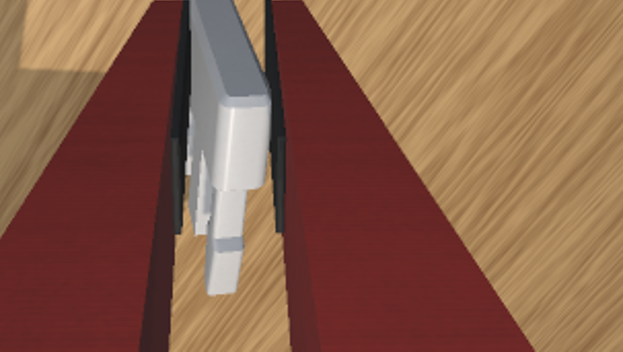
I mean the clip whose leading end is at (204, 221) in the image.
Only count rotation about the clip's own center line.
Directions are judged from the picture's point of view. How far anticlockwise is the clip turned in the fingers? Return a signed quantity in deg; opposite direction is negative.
12
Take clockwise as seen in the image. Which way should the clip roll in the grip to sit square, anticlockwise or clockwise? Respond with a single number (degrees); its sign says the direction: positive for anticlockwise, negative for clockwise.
-12
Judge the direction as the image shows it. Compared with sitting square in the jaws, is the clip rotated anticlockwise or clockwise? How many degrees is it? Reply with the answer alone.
12 degrees anticlockwise
